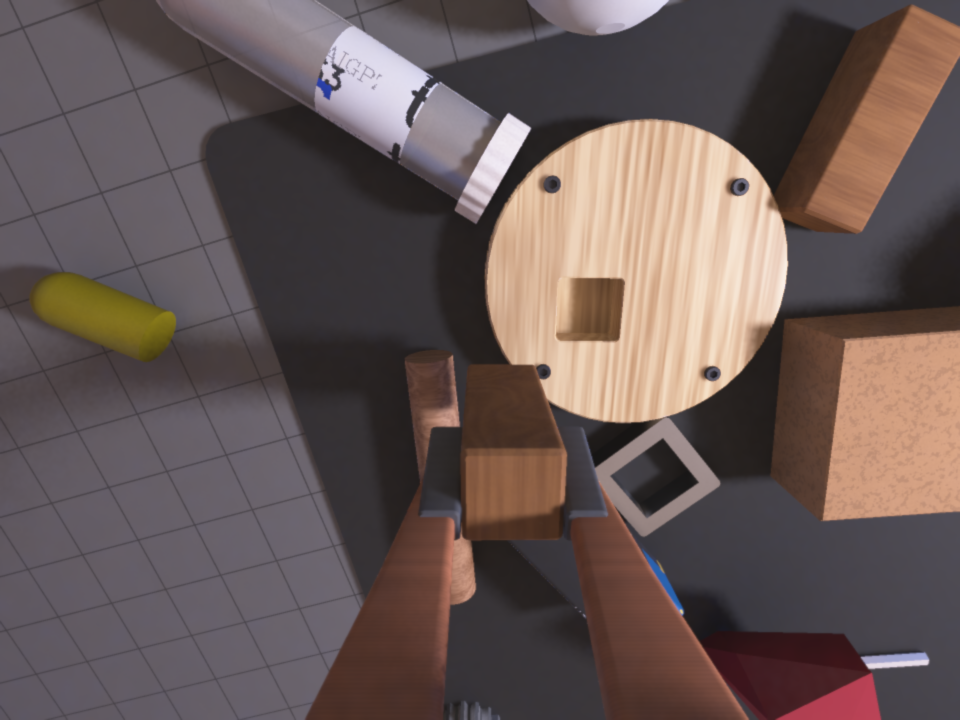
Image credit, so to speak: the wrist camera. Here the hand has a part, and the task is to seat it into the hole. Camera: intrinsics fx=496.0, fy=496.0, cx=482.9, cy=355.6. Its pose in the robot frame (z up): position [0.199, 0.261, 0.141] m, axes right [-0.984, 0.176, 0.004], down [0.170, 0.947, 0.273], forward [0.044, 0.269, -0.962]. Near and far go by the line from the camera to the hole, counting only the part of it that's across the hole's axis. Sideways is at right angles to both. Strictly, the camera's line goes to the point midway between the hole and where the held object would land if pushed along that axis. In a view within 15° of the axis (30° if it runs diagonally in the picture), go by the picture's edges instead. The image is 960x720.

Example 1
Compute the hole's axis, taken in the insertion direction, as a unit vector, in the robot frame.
[0.00, 0.00, -1.00]
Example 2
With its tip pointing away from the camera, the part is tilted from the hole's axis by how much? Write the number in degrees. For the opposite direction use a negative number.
-0.3
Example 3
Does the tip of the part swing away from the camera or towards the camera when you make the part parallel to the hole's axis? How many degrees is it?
Away, 0.3 degrees
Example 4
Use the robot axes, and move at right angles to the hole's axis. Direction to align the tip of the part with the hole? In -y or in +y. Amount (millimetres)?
-y, 19.0 mm
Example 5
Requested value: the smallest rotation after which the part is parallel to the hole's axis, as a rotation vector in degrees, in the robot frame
[0, 0, 0]
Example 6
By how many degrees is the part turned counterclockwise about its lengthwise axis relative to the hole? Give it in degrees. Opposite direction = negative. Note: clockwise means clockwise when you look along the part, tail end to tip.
0.8
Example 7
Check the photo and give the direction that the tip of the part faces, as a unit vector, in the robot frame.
[0.00, -0.01, -1.00]
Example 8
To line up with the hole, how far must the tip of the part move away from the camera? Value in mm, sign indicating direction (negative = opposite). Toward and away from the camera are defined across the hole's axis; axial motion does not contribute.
-8.4
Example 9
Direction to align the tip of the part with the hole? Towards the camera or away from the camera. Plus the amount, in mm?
Towards, 8.4 mm
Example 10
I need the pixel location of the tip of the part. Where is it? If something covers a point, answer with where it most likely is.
(501, 395)
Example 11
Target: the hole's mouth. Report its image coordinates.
(589, 310)
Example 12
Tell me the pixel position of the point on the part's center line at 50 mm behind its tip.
(510, 472)
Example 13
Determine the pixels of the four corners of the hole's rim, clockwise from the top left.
(559, 277), (624, 278), (618, 341), (555, 341)
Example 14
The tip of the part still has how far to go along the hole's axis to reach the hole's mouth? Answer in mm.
17.6 mm
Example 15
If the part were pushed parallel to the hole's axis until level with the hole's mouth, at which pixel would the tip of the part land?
(499, 378)
